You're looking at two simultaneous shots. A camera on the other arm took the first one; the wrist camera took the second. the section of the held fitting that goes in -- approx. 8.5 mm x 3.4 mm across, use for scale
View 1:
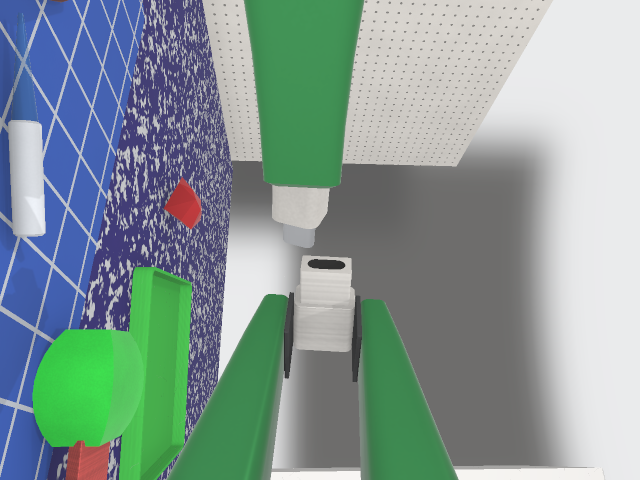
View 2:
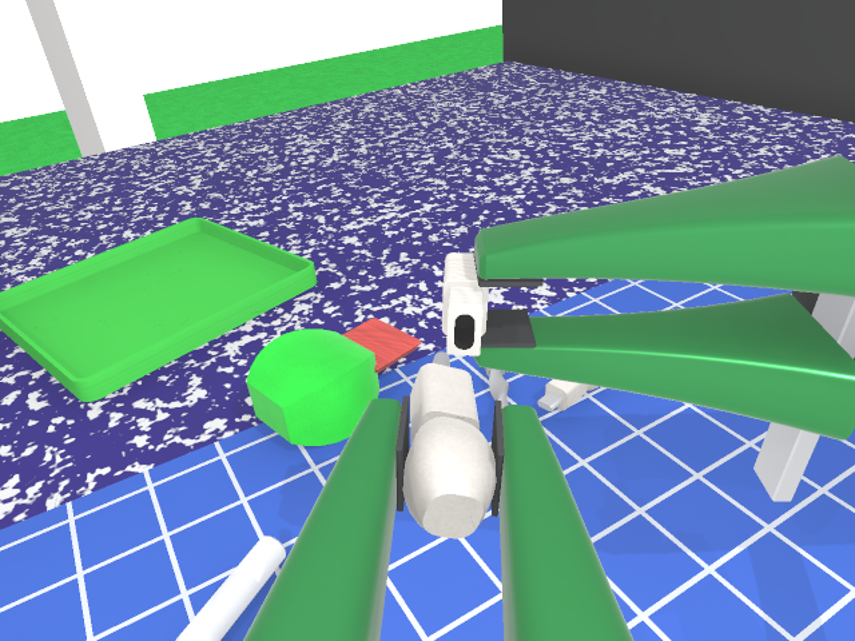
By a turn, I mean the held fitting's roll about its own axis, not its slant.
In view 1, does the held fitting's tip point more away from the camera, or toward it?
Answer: away
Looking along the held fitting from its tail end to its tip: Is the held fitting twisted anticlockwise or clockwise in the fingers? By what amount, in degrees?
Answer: clockwise, 15.7°
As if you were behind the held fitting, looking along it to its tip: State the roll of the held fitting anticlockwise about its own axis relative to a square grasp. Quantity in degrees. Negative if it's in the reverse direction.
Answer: -15.7
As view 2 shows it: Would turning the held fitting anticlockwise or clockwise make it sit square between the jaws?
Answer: anticlockwise
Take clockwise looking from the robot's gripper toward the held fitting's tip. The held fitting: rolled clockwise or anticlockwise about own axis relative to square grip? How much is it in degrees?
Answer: clockwise, 15.7°
